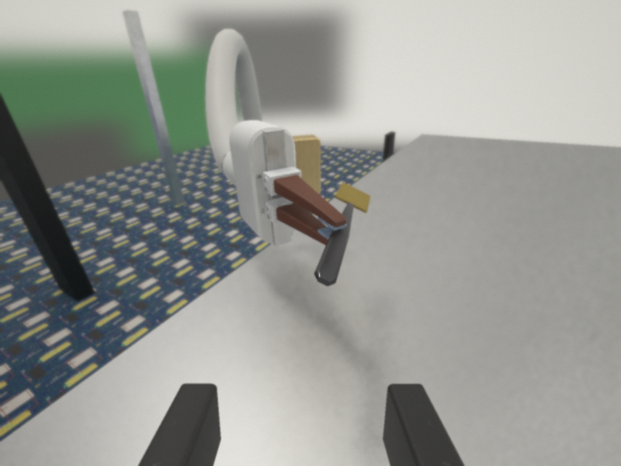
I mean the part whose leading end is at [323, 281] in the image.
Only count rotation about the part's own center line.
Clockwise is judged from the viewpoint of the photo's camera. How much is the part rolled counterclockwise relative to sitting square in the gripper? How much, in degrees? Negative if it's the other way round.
-24
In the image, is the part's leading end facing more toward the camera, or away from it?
Toward
